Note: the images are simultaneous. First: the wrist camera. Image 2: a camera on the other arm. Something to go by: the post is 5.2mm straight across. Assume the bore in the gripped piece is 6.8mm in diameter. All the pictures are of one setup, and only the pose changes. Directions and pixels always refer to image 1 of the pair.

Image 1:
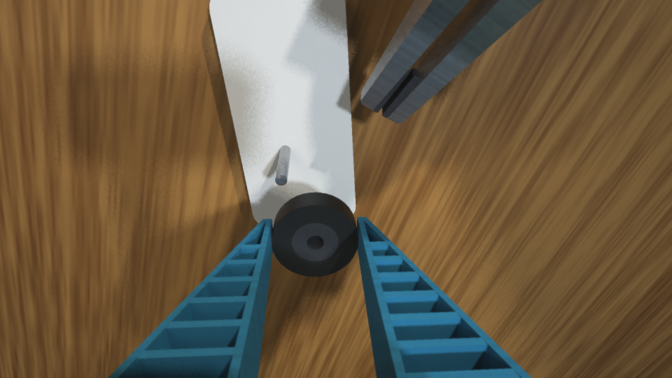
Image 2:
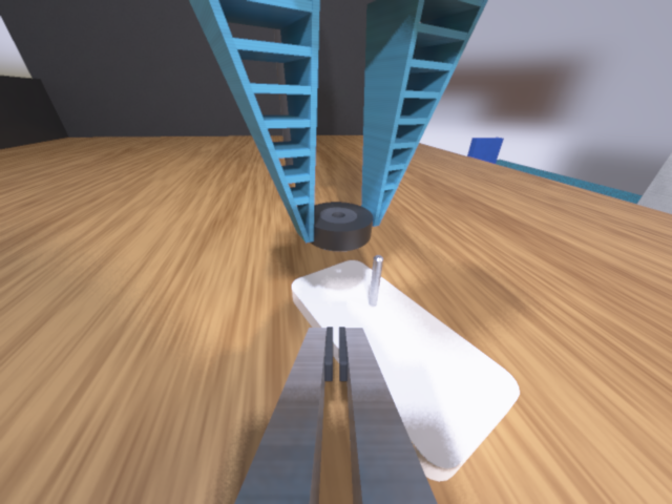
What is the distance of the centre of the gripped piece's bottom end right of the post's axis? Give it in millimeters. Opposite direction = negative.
+15.4
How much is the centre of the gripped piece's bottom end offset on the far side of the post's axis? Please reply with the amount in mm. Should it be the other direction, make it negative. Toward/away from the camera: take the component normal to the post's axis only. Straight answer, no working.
+17.2
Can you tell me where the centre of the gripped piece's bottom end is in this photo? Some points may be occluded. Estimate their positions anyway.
(315, 227)
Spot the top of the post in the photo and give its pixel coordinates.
(281, 181)

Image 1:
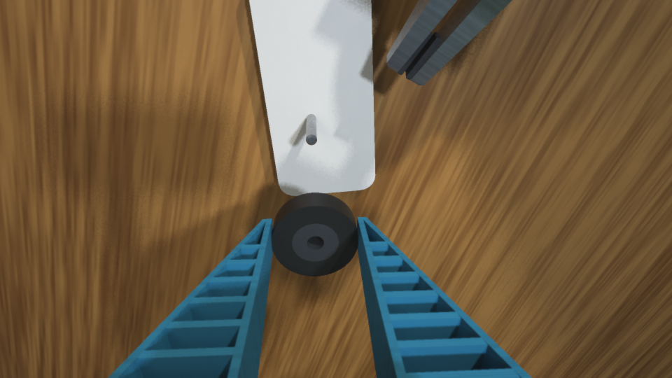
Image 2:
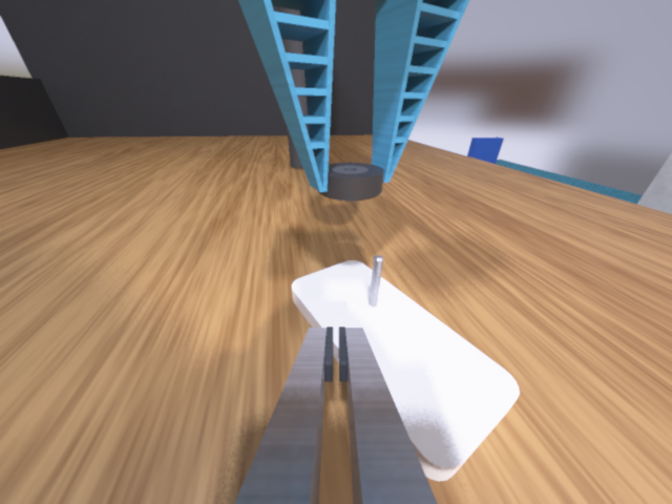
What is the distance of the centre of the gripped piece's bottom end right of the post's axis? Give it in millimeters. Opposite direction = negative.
+1.2
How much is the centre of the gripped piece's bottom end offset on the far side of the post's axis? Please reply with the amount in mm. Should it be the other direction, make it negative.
+29.1
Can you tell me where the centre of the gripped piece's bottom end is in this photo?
(314, 227)
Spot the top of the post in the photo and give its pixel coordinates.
(311, 140)

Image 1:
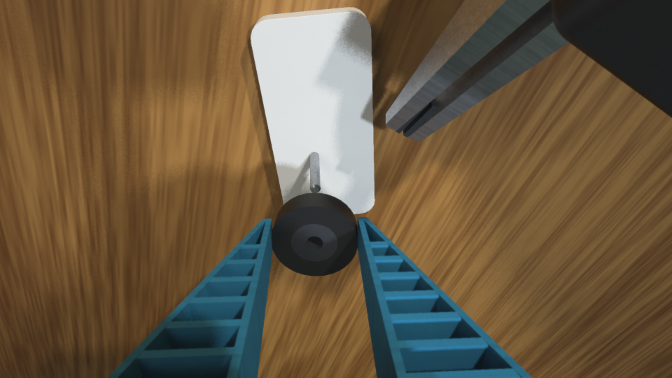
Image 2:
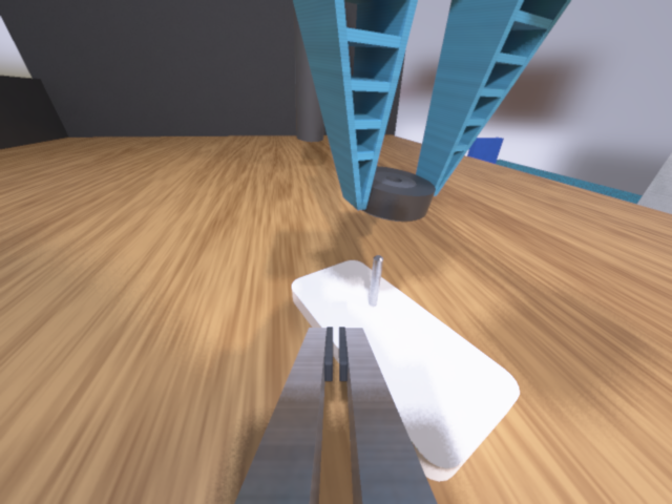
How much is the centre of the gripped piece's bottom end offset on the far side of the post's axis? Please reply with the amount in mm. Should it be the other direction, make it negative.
-1.4
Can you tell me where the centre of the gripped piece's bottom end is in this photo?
(316, 227)
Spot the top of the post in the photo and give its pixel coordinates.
(315, 189)
